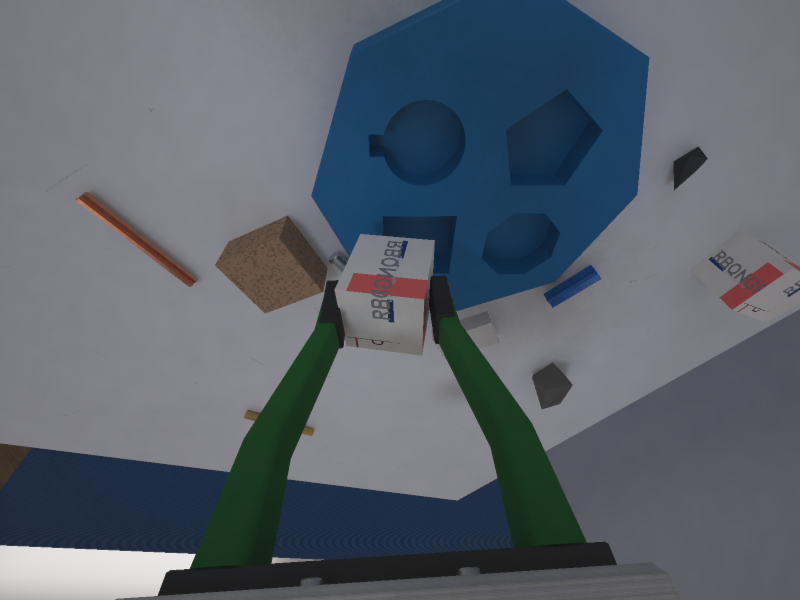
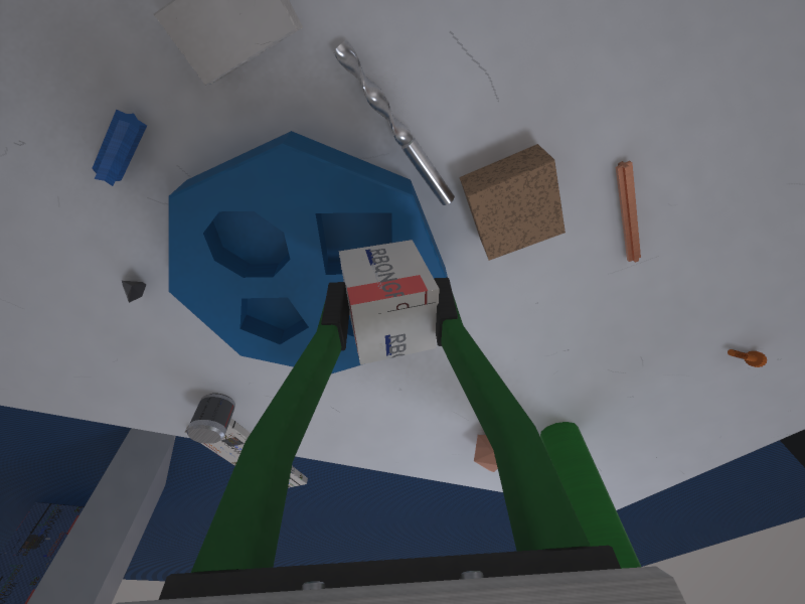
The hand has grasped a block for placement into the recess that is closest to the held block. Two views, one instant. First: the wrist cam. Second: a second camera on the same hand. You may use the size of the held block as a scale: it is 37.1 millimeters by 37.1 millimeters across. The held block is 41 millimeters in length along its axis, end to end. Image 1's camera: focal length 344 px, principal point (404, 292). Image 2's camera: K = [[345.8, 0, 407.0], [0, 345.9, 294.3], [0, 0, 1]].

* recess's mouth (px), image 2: (356, 245)
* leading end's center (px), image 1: (398, 266)
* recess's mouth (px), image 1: (418, 247)
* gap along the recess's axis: 23.2 mm
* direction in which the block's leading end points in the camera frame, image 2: [-0.26, -0.61, 0.74]
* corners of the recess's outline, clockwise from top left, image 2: (315, 213), (392, 212), (392, 273), (325, 274)
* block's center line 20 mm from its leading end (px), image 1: (390, 292)

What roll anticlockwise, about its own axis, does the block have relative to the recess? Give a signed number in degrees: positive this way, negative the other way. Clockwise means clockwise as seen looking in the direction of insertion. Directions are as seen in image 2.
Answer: 1.9

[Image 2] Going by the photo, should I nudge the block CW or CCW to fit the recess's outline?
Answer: Nudge it 1.9° CW.
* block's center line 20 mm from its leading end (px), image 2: (387, 298)

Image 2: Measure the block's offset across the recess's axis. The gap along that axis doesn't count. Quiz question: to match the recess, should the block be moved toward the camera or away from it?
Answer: Toward it

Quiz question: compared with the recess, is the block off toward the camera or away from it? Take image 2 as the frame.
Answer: Away from it

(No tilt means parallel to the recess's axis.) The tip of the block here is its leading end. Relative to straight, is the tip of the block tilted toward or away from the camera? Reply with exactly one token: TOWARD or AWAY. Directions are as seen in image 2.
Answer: AWAY

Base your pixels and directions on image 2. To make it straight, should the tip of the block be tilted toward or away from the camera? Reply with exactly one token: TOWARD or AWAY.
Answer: TOWARD
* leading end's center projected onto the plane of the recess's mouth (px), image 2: (379, 251)
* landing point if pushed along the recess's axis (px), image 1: (396, 241)
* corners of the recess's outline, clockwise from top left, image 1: (382, 216), (456, 216), (448, 273), (384, 274)
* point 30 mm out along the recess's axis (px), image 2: (353, 277)
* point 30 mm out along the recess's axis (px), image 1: (422, 280)

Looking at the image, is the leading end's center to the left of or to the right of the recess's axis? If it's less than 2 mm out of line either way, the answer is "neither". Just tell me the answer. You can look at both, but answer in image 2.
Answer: right

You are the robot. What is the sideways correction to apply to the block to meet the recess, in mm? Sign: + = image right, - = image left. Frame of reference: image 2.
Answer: -13.1 mm
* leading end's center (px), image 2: (378, 275)
